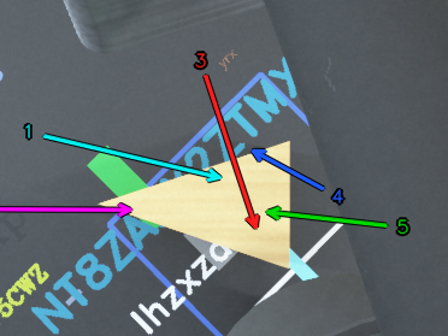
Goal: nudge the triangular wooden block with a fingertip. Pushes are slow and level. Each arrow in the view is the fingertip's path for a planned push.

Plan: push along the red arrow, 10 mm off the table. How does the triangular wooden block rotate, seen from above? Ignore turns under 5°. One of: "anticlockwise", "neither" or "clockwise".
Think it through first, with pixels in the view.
The push goes from [205, 76] to [255, 226].
In the view, it goes mostly down.
The center of mass is at [222, 204].
The push's line passes right of the center of mass.
Pushing down, right of the center of mass, turns it clockwise.
Answer: clockwise
